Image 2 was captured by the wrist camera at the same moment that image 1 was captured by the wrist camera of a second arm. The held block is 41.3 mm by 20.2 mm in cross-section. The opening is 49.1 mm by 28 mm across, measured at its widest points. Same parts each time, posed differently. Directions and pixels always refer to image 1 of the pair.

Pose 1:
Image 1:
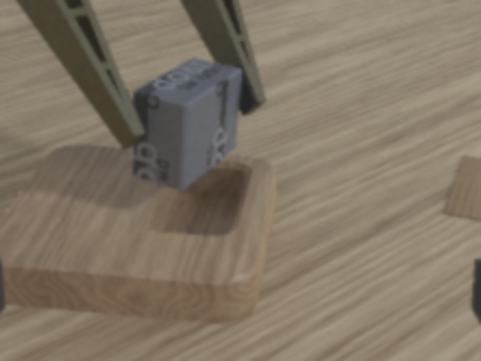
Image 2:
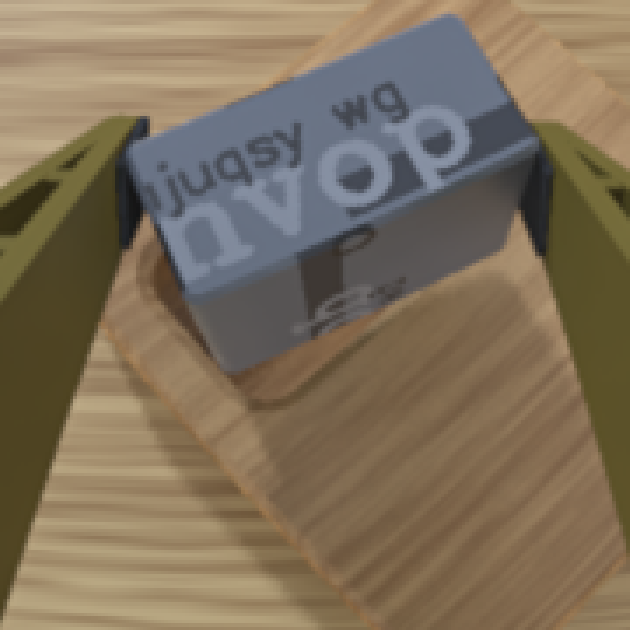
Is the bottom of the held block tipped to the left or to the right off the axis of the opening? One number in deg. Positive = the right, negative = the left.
-4
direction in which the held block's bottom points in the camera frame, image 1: [-0.09, 0.87, 0.48]
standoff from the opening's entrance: 11 mm

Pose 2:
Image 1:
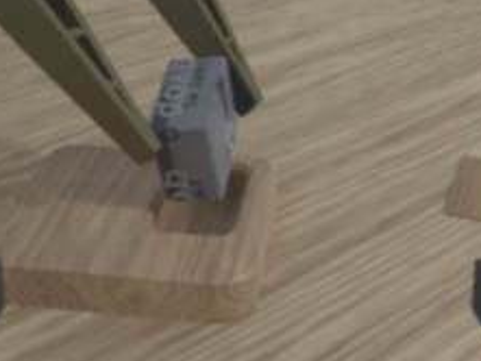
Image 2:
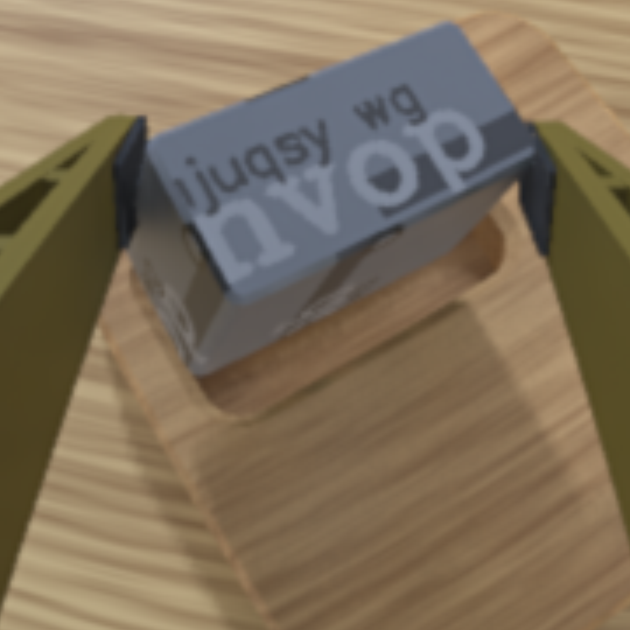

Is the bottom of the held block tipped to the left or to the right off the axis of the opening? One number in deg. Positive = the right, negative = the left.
9
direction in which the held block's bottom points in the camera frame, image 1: [0.12, 0.74, 0.67]
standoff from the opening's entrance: 10 mm

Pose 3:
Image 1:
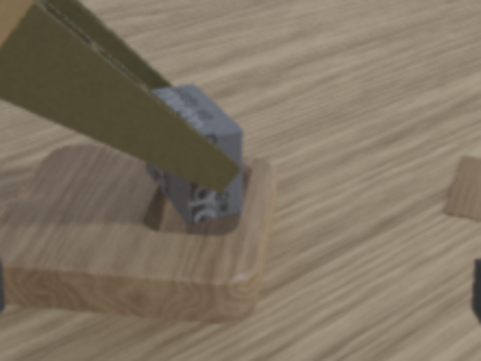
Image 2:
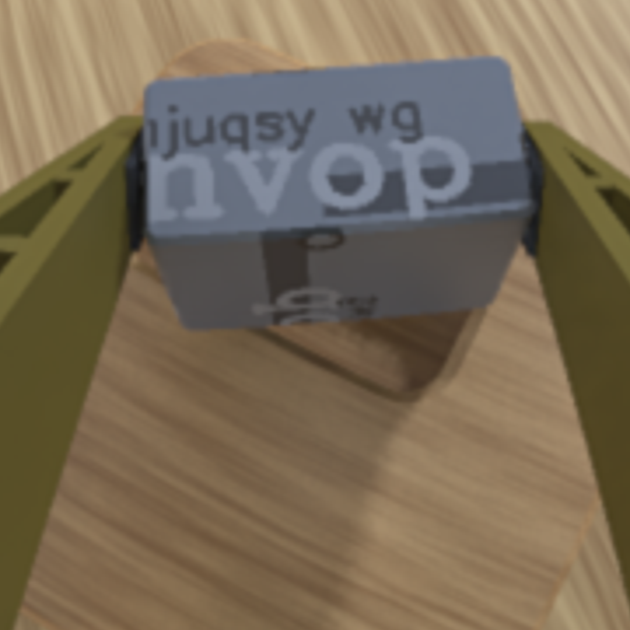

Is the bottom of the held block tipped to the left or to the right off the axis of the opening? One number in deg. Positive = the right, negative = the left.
0
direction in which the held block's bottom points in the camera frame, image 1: [-0.02, 0.86, 0.51]
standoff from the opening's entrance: 4 mm
